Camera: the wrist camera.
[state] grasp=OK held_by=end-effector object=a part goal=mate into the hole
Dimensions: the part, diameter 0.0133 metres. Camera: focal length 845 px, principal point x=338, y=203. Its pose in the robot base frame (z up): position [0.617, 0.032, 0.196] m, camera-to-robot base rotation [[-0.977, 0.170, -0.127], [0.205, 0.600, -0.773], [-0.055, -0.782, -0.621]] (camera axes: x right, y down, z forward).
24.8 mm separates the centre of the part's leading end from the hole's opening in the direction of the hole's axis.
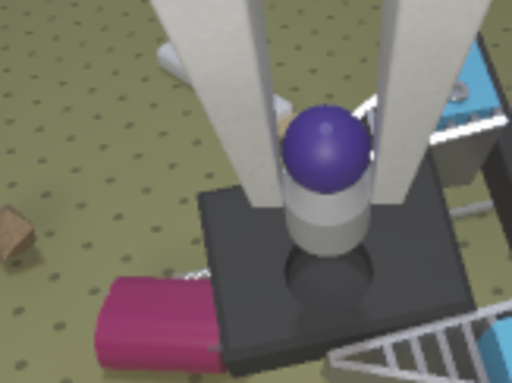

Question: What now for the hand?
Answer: It's lined up and straight, so guide it straight in.
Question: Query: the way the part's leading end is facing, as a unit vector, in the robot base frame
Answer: [-0.05, -0.48, -0.87]
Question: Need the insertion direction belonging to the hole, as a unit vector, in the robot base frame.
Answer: [-0.05, -0.48, -0.87]
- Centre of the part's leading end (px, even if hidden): x=327, y=217
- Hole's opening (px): x=328, y=270
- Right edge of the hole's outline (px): x=373, y=269
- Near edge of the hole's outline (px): x=329, y=313
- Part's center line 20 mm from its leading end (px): x=326, y=163
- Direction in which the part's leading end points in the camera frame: [0.00, 0.39, 0.92]
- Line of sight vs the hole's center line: 18°
